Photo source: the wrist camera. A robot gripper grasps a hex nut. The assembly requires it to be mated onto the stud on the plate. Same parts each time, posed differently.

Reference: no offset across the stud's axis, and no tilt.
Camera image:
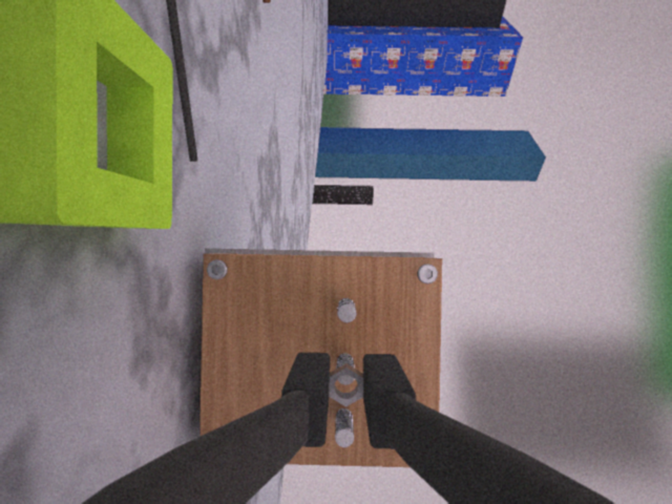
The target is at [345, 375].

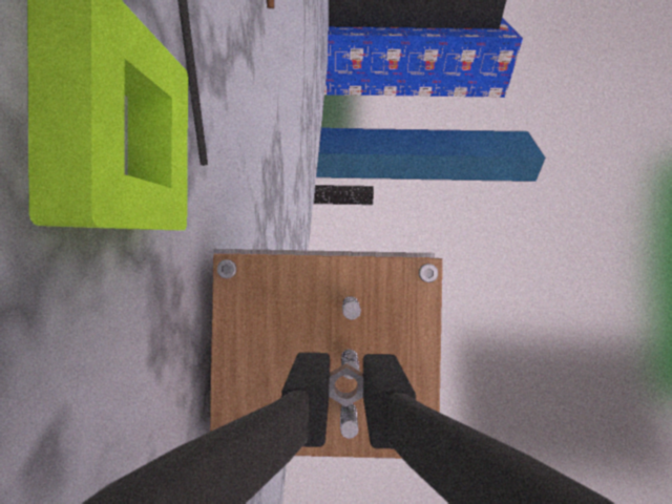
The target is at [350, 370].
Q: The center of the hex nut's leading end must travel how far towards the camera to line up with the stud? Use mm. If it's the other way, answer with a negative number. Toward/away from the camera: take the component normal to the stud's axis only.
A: -0.2
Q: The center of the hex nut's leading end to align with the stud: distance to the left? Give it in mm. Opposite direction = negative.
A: -1.6

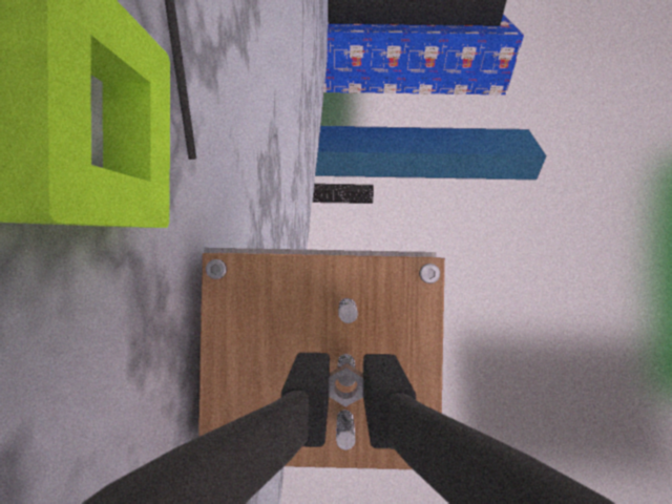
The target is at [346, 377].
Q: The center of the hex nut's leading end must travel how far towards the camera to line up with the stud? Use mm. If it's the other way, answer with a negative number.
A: 0.2
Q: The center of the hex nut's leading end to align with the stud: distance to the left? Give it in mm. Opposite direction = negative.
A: -0.3

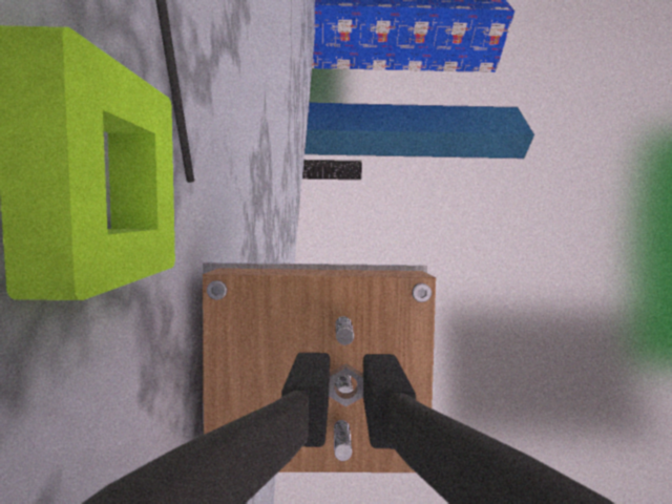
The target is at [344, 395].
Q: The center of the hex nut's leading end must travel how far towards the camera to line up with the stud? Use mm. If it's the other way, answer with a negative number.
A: -8.9
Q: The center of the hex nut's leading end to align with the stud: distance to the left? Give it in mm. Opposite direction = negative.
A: 1.0

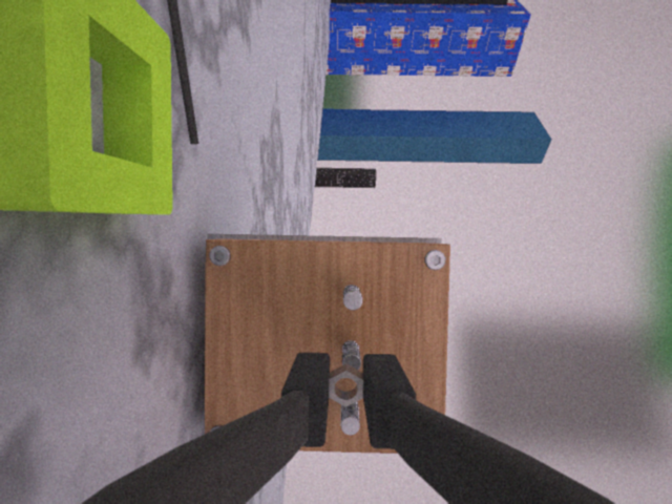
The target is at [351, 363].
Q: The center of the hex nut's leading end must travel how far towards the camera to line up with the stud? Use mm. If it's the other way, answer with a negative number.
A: 3.9
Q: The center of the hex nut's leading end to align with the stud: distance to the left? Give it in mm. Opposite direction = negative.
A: -1.9

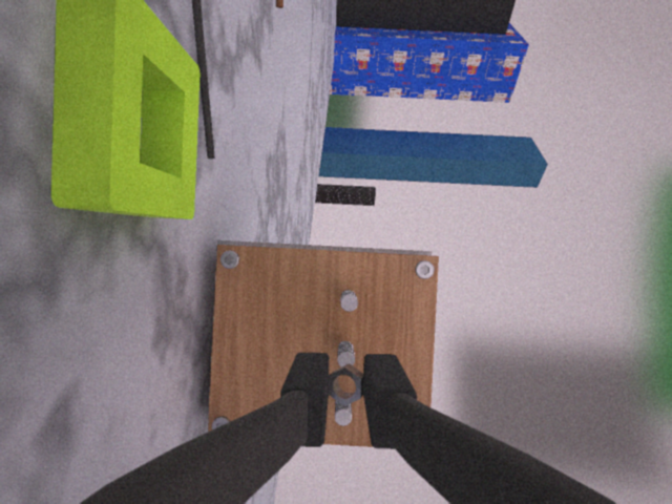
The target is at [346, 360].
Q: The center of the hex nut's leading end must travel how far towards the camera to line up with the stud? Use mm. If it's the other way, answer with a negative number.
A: 1.9
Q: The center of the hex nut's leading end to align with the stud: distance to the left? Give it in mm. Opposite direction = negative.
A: 0.5

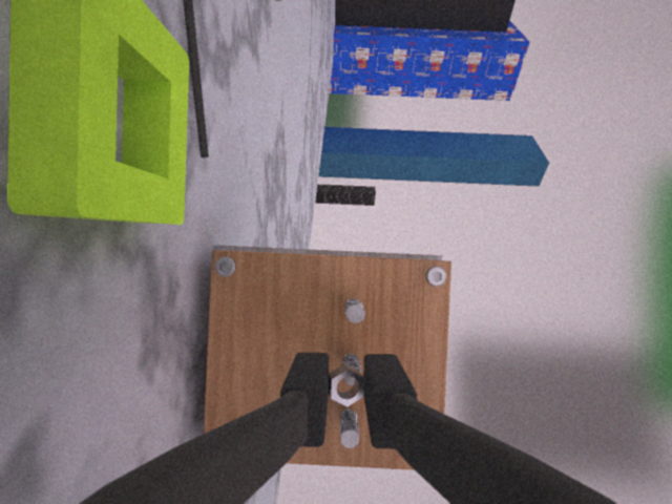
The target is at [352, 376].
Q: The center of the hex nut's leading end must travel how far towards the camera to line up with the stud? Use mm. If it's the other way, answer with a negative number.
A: -0.4
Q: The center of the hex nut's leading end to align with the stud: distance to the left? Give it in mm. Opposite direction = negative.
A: -2.8

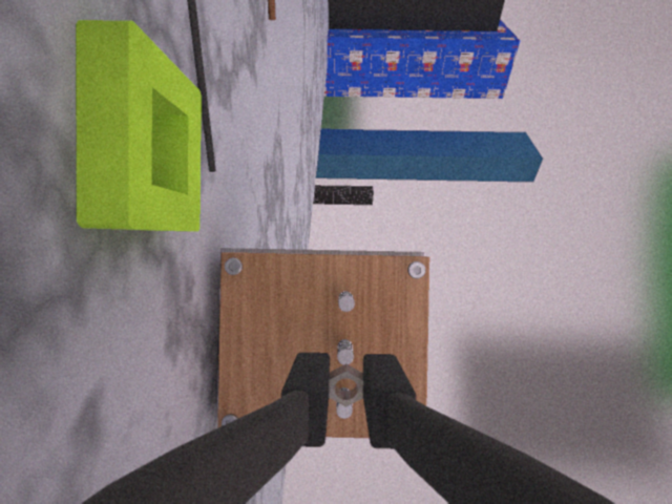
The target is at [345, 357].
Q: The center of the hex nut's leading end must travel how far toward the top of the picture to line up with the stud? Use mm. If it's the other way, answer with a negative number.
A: 0.2
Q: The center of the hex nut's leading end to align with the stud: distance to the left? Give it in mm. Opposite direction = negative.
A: -0.1
